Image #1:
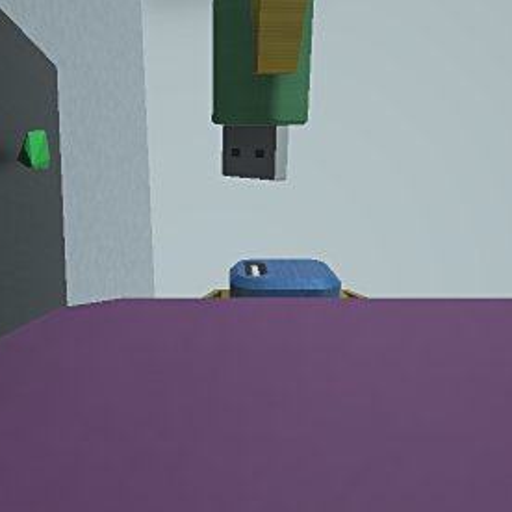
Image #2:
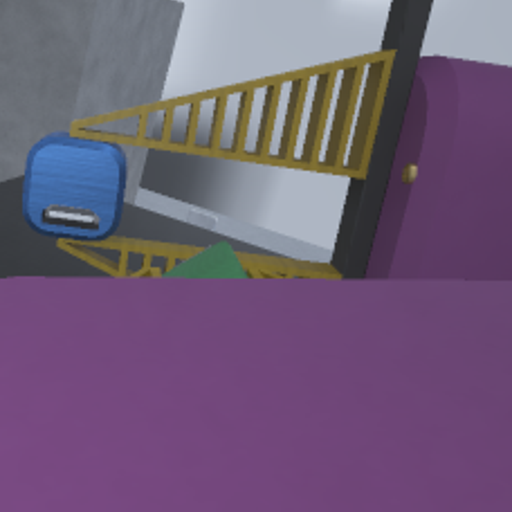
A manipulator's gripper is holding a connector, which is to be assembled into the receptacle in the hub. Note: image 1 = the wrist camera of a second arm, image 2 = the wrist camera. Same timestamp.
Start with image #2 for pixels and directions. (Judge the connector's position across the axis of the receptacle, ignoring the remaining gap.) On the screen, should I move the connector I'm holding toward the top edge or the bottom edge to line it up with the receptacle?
top
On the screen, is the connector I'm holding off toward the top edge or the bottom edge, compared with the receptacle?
bottom
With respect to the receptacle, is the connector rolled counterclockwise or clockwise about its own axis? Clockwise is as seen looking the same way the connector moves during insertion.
Counterclockwise
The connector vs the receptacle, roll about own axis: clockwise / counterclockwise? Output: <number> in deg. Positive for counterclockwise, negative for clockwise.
38.9
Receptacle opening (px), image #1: (255, 268)
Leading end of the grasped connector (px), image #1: (256, 178)
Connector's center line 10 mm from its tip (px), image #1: (258, 118)
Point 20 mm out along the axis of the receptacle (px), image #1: (257, 182)
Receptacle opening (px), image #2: (70, 216)
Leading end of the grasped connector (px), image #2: (197, 264)
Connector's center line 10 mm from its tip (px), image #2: (200, 275)
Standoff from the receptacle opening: 0.0235 m
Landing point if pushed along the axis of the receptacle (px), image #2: (189, 240)
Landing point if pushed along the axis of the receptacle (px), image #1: (254, 305)
